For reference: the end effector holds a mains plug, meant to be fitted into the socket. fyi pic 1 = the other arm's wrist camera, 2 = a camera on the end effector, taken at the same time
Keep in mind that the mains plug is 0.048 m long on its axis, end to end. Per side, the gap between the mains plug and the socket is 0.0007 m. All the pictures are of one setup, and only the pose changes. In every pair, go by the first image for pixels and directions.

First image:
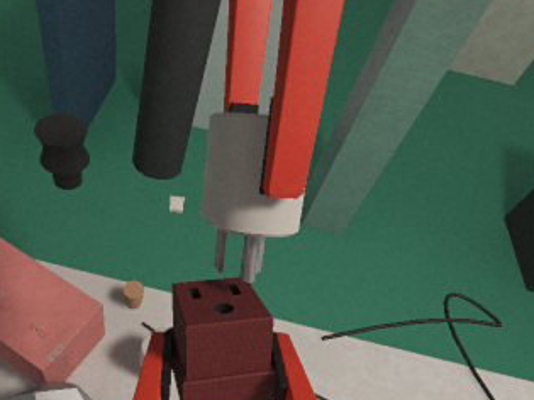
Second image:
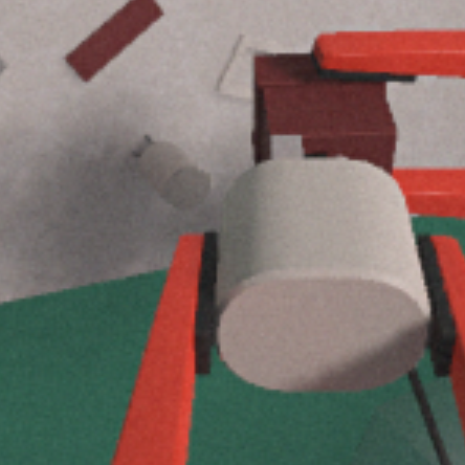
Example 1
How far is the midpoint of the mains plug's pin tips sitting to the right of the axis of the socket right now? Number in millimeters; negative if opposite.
+7

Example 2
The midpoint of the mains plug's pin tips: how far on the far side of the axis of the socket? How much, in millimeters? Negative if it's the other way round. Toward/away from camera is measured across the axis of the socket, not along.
+8

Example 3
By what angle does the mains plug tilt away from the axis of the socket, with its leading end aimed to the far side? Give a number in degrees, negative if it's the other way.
-7
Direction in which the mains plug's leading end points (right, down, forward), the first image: [-0.08, 0.96, 0.27]

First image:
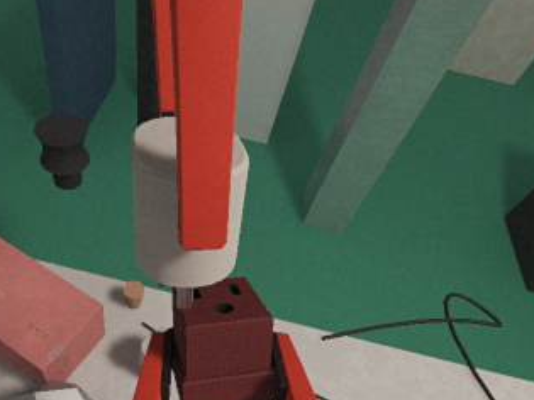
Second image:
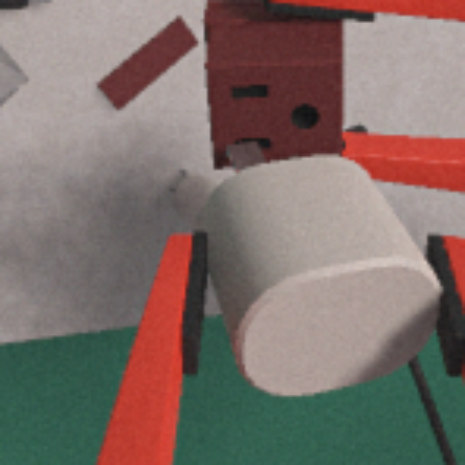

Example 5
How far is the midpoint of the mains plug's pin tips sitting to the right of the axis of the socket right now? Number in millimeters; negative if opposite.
-11

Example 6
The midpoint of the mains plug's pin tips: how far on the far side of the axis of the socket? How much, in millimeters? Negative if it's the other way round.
+1

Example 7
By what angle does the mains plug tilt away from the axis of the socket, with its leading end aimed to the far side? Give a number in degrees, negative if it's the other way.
+15
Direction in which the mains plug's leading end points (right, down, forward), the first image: [-0.05, 0.79, 0.61]
